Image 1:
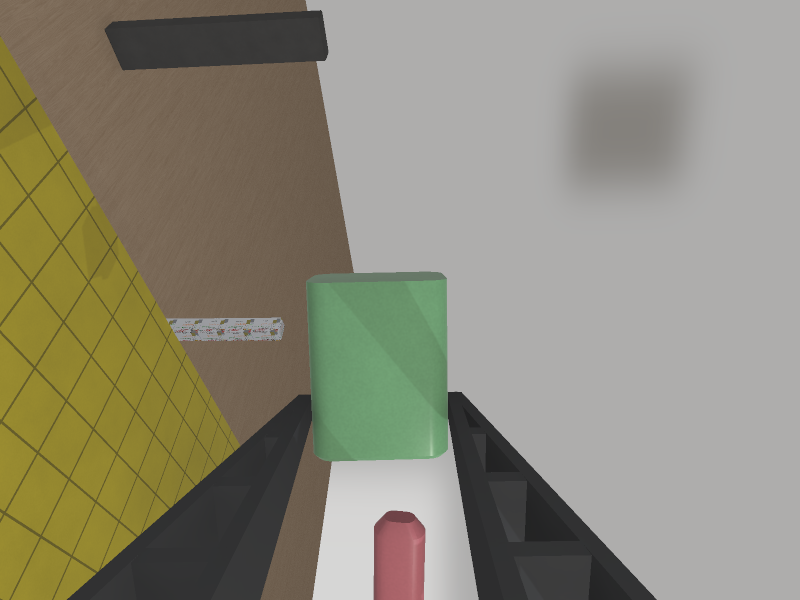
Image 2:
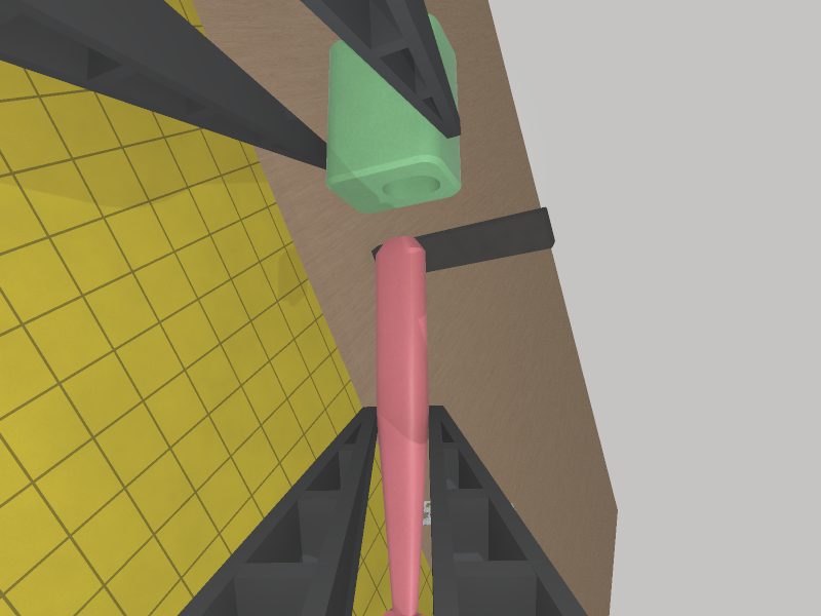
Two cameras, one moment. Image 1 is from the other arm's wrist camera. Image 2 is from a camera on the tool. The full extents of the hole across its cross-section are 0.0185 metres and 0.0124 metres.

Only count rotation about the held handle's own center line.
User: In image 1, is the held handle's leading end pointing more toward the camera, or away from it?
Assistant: Toward
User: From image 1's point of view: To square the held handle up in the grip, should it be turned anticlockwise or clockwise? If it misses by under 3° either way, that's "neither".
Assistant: Anticlockwise
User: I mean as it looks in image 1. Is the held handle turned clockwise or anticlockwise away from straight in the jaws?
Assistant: Clockwise
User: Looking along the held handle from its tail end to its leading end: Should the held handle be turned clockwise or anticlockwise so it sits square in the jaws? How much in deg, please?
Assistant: 31.3° clockwise
